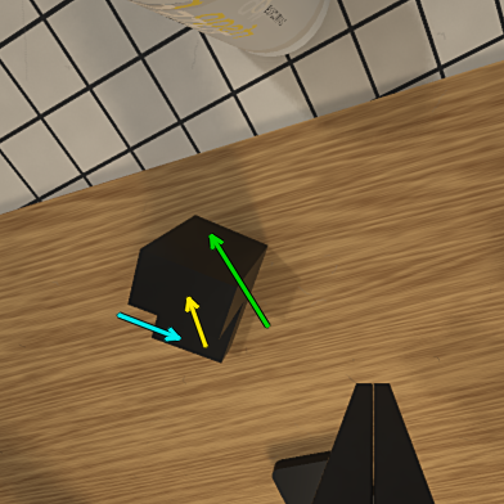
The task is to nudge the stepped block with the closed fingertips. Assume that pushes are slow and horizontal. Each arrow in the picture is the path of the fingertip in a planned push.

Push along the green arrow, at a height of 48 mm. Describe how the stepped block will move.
It slides, and turns counterclockwise by about 25° (seen from above).
